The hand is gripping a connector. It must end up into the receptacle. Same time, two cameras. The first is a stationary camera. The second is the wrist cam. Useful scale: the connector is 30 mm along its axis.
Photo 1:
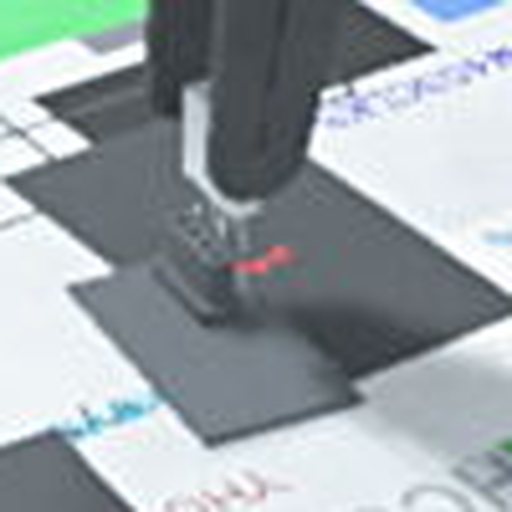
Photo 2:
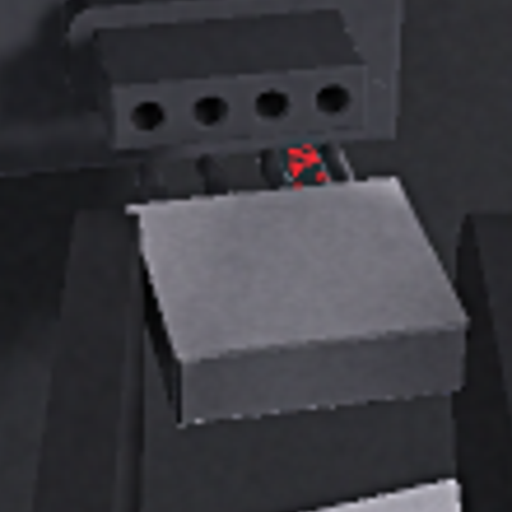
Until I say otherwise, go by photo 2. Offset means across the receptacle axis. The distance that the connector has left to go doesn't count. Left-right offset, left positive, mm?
2 mm
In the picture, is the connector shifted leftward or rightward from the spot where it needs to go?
It's shifted leftward.
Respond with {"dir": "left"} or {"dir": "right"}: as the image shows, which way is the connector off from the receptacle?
{"dir": "left"}
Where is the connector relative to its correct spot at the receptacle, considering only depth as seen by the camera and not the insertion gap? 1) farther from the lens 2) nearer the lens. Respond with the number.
1
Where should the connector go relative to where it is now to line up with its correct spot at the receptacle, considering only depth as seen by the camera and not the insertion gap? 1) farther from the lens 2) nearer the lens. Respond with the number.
2
